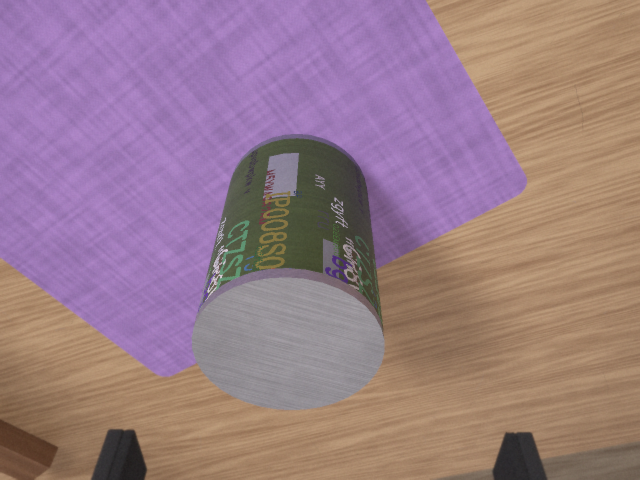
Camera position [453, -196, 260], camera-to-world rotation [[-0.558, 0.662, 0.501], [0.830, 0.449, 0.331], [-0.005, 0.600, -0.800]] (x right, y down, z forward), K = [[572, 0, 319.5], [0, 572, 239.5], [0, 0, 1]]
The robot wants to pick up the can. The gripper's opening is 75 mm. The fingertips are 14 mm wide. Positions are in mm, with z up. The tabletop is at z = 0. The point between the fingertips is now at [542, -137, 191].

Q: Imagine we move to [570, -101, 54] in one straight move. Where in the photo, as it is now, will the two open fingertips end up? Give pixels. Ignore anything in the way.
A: [268, 232] and [436, 233]

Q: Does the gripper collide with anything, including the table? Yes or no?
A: Yes

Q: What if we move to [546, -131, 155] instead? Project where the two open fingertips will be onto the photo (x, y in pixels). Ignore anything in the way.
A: [190, 341] and [470, 343]

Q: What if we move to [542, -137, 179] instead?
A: [154, 404] and [485, 407]

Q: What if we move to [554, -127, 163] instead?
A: [183, 388] and [466, 390]

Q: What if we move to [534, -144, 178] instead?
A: [139, 368] and [486, 371]

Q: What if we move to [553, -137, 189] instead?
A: [123, 468] and [461, 470]

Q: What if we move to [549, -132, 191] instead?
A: [149, 470] and [491, 472]

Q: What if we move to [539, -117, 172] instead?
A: [241, 398] and [547, 400]
